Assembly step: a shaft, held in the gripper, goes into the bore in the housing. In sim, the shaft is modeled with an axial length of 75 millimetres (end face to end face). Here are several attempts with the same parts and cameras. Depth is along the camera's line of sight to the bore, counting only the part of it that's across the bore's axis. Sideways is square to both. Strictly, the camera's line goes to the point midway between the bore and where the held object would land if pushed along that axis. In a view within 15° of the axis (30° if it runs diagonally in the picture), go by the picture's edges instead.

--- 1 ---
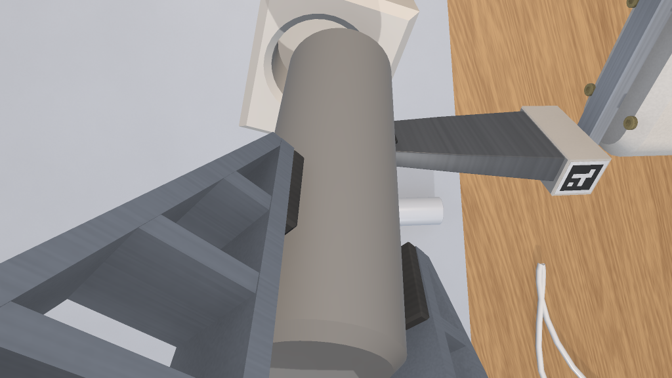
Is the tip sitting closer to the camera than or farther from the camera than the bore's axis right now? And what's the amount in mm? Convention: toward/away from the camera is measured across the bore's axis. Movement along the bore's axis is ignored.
4.9 mm closer
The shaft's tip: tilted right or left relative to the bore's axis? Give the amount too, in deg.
3° right
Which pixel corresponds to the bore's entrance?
(319, 71)
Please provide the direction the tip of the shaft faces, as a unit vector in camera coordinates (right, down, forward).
[0.05, -0.77, 0.64]
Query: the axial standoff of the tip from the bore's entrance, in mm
11.1

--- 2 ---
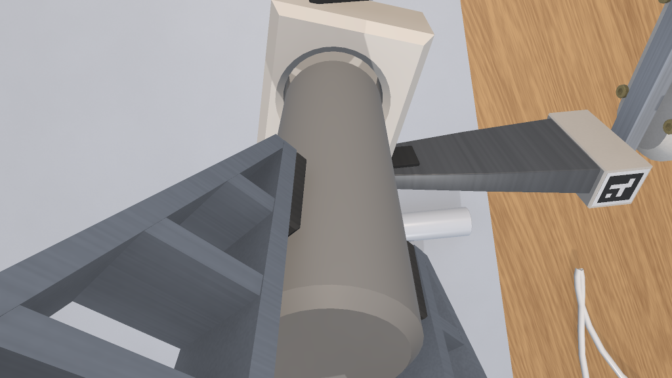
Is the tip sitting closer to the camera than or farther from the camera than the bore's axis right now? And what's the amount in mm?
0.0 mm
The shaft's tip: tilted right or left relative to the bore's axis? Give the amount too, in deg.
0°
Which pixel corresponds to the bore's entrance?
(333, 103)
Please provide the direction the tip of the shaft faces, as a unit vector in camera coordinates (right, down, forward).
[0.00, -0.63, 0.78]
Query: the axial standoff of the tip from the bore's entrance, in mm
0.2

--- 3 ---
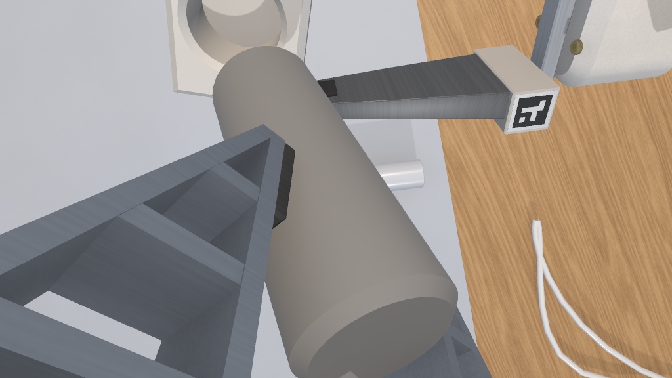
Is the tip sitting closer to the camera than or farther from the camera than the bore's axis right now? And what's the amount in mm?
2.5 mm farther
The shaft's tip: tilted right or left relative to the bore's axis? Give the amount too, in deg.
20° left
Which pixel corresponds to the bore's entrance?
(232, 24)
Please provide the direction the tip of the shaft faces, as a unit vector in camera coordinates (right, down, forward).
[-0.35, -0.64, 0.68]
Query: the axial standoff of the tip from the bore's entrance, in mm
24.3
